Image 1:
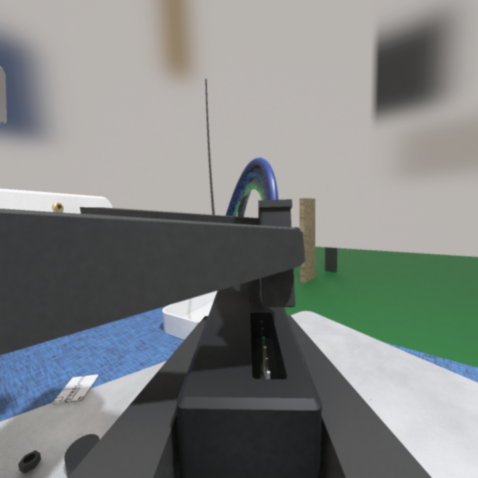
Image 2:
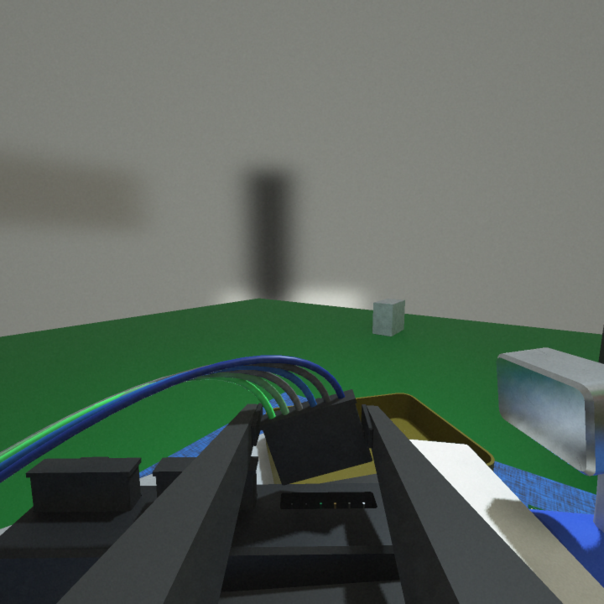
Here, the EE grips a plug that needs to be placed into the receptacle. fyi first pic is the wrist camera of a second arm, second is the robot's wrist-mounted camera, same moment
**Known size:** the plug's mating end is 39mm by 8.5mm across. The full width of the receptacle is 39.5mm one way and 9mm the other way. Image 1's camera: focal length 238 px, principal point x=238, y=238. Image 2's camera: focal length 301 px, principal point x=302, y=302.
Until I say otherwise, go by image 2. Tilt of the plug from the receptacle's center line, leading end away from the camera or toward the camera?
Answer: Away

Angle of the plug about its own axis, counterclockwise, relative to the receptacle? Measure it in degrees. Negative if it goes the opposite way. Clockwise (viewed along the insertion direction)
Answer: -2.3

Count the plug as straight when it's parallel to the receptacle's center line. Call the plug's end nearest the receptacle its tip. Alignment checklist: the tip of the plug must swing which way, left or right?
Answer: left

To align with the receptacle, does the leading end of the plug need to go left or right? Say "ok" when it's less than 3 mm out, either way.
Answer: ok

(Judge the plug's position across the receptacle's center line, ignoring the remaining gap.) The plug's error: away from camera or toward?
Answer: Away from the camera.

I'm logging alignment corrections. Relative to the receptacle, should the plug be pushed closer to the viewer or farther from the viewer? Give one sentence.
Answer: It should be pushed closer to the viewer.
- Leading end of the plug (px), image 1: x=273, y=301
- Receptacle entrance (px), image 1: x=264, y=337
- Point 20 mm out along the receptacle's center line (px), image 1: x=264, y=280
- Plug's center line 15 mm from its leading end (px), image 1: x=272, y=256
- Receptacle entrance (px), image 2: x=327, y=500
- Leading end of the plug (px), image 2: x=326, y=467
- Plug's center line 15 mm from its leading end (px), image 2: x=316, y=435
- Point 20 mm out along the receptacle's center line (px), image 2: x=328, y=455
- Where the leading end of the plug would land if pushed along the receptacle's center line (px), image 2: x=326, y=494
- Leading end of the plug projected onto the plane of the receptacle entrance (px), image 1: x=273, y=337
